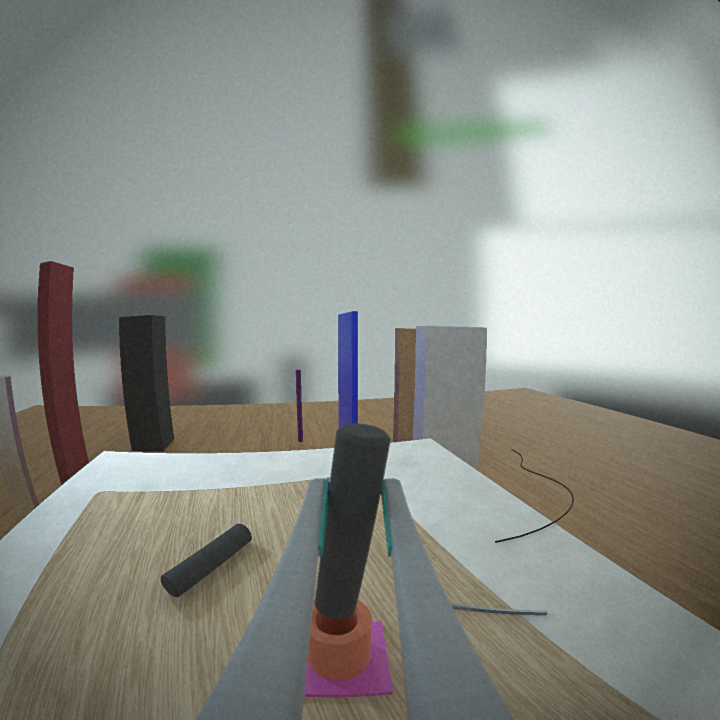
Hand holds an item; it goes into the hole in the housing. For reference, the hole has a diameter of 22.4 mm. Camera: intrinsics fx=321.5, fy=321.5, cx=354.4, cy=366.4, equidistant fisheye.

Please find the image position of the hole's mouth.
(336, 617)
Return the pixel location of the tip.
(335, 606)
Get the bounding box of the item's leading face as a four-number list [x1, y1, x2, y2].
[318, 595, 351, 618]
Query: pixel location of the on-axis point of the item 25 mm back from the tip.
(340, 573)
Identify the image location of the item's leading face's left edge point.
(318, 605)
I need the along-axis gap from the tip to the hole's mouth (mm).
12.3
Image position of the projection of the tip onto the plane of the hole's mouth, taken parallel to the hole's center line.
(335, 620)
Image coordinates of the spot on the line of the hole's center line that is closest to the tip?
(335, 603)
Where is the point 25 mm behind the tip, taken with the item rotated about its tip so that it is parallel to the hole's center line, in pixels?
(333, 572)
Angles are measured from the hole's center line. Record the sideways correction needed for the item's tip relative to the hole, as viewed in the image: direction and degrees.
Right, 8°
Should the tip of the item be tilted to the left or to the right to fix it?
The tip should be tilted to the right.
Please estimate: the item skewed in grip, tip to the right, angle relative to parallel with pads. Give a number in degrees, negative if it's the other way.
-8
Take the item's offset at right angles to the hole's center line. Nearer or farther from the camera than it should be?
nearer
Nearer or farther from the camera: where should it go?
farther
